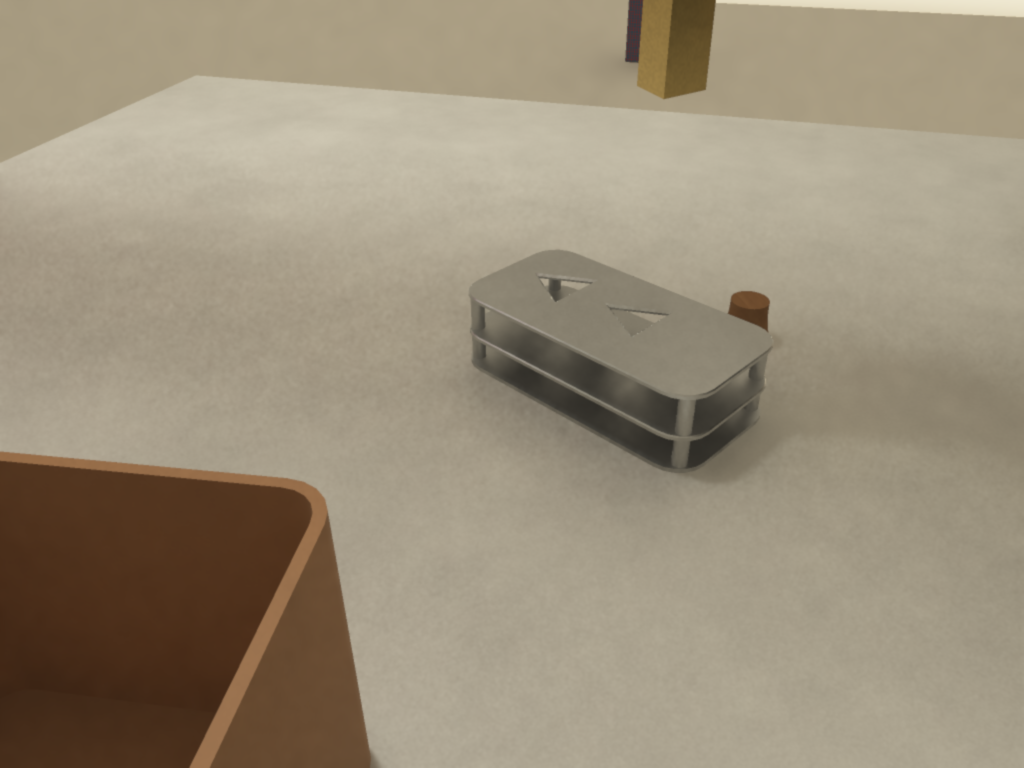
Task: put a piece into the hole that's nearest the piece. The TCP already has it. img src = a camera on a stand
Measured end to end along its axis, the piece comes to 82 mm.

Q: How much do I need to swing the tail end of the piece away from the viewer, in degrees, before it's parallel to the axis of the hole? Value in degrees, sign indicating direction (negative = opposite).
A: -5
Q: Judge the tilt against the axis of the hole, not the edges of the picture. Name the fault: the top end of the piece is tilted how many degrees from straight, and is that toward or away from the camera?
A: 5 degrees away from the camera
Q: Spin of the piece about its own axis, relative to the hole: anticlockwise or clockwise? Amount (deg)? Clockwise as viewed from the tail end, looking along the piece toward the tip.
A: 1° clockwise
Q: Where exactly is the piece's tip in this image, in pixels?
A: [668, 91]
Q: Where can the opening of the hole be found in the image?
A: [636, 317]
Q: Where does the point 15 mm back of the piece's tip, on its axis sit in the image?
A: [673, 35]
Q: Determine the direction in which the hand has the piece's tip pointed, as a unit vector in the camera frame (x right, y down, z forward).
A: [-0.01, 0.87, 0.49]
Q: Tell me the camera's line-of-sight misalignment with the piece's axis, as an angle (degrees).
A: 80
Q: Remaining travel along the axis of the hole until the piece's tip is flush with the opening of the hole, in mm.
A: 74.4 mm
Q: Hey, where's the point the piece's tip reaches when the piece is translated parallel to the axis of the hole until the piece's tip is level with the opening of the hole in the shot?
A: [647, 318]
